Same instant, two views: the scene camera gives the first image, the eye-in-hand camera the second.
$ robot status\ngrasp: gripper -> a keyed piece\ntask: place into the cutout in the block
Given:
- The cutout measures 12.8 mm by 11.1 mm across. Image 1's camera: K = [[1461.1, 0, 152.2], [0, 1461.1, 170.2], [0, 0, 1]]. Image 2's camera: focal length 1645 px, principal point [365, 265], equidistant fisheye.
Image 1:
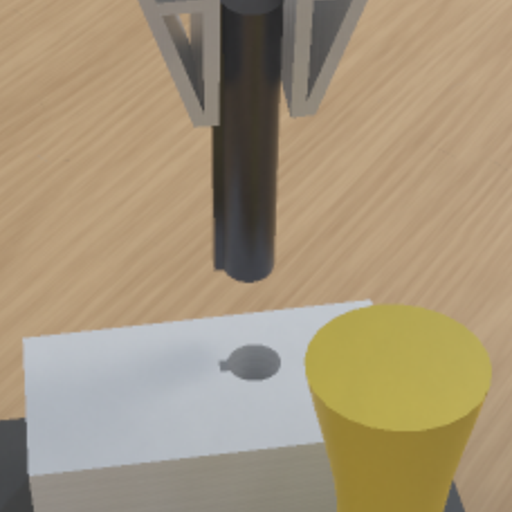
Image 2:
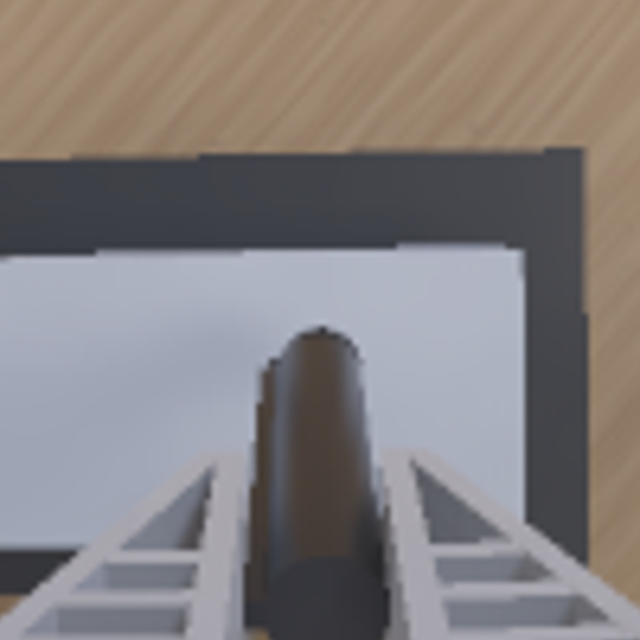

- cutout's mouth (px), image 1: [254, 362]
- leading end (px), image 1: [248, 262]
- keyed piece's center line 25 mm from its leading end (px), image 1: [249, 175]
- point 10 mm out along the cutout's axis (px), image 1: [253, 326]
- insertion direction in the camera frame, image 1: [0.06, 0.82, 0.58]
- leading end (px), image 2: [318, 376]
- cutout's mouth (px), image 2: [320, 368]
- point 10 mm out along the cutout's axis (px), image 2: [321, 375]
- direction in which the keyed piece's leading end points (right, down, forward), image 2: [-0.04, -0.22, 0.97]
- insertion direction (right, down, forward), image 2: [-0.04, -0.03, 1.00]
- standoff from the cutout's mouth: 25.7 mm
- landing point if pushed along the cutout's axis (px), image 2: [316, 358]
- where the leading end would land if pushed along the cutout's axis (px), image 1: [250, 358]
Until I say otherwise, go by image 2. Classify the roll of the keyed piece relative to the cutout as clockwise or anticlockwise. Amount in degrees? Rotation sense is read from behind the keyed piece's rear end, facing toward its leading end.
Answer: 0 deg
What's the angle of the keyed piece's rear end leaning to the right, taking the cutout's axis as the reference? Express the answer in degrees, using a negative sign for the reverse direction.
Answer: 0
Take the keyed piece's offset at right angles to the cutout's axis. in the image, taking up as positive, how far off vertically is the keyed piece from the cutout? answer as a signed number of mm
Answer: +1.3 mm
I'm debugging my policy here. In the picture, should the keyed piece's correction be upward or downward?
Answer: Downward
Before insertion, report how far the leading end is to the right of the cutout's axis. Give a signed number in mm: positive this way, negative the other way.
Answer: -0.5
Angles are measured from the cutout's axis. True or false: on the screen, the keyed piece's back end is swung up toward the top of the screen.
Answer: False
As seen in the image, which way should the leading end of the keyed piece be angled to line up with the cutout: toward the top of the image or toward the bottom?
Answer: bottom
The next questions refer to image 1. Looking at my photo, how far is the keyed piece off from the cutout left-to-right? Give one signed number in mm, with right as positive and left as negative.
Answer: -0.7 mm
